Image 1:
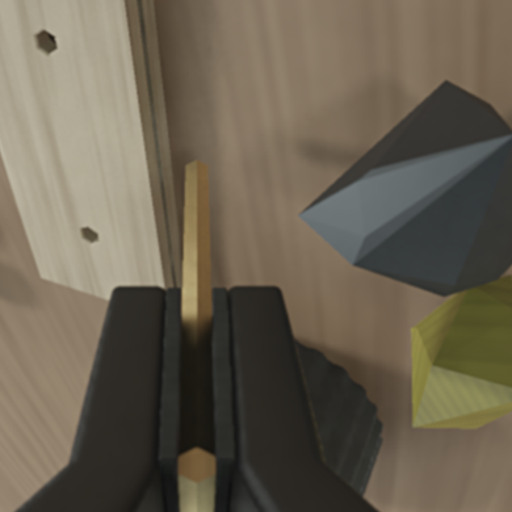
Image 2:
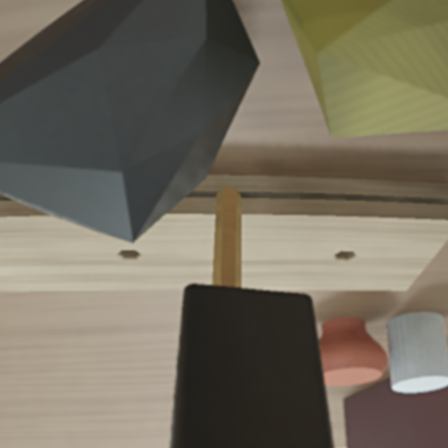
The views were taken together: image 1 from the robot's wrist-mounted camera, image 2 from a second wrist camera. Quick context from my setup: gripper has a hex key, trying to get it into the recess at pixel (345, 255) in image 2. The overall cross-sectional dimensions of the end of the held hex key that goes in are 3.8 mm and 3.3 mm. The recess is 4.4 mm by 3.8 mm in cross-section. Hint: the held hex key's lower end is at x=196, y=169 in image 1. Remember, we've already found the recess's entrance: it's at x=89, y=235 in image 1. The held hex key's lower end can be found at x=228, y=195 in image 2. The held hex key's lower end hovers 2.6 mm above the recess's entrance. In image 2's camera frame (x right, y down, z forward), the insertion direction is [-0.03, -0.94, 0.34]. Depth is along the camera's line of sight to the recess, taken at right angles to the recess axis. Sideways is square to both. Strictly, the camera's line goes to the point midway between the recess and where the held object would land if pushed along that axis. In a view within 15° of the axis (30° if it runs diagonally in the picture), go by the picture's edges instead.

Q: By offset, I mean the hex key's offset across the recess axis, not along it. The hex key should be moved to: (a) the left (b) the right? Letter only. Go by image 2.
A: b
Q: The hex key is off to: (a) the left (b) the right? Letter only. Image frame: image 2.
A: a
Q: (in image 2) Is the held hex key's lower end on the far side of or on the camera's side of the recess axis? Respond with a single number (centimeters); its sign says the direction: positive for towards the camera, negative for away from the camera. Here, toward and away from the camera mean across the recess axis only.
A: 3.0
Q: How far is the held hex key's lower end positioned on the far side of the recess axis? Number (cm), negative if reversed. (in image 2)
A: -3.0
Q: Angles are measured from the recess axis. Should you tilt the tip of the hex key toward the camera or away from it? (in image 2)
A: toward
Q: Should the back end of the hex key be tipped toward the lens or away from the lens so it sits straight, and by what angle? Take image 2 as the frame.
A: Away from the lens, 26°
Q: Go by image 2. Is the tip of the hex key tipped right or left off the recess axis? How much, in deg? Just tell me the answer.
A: 1° left
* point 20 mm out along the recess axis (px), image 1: x=30, y=308
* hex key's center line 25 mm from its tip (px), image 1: x=196, y=285
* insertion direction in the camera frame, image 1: [0.43, -0.69, 0.58]
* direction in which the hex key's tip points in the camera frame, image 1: [0.00, -0.70, 0.71]
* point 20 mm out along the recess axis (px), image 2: x=355, y=356
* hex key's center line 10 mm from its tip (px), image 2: x=227, y=236
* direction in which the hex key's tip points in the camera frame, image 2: [0.00, -0.70, 0.71]
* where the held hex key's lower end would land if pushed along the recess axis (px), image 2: x=228, y=180
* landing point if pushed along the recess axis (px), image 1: x=204, y=160
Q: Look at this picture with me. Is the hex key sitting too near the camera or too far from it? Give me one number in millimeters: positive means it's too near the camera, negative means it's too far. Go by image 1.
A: +34 mm
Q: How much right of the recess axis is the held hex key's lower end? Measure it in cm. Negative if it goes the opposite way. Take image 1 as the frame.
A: 0.7
